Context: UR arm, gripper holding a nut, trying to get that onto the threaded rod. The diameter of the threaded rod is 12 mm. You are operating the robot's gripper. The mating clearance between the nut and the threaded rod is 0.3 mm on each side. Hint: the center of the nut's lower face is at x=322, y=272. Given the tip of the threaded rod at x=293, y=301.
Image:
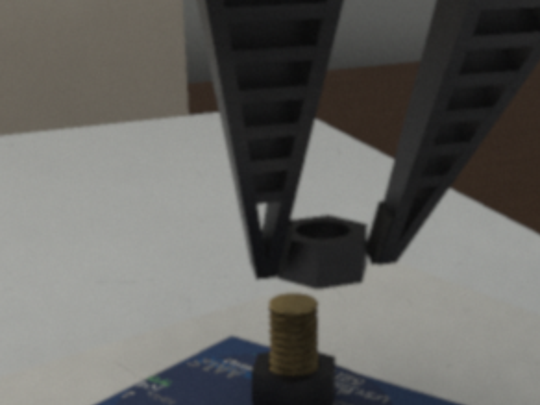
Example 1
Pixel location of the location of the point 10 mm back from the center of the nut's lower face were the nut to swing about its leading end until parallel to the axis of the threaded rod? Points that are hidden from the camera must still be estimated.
x=322, y=230

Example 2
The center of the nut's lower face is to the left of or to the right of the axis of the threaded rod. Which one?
Right

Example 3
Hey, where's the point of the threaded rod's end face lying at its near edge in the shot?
x=293, y=310

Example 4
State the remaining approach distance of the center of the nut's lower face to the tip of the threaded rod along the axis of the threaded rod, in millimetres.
8 mm

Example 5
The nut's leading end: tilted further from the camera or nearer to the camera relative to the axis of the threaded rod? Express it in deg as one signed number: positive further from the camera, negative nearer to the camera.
0

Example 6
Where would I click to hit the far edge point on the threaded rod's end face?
x=293, y=292

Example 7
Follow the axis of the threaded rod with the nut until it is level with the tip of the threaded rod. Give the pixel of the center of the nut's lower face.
x=322, y=306

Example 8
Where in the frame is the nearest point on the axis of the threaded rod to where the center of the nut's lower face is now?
x=292, y=268

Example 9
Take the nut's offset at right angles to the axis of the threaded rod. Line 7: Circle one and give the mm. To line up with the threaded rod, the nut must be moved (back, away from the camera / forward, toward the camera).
Back, away from the camera, 3 mm

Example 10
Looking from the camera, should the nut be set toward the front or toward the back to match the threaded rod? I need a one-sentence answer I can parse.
It should be set toward the back.
